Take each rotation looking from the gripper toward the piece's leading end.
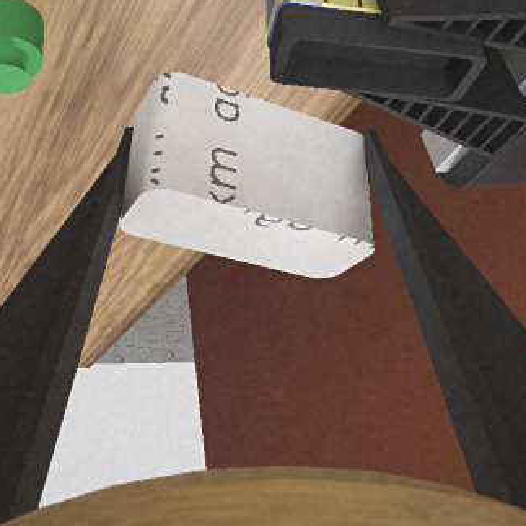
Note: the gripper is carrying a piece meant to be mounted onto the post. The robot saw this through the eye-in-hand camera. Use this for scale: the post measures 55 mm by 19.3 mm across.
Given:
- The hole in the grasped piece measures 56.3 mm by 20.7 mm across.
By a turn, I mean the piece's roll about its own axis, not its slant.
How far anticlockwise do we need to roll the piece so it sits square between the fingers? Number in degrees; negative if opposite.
25.9
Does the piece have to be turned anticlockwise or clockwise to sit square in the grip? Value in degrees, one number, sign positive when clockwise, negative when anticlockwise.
-25.9
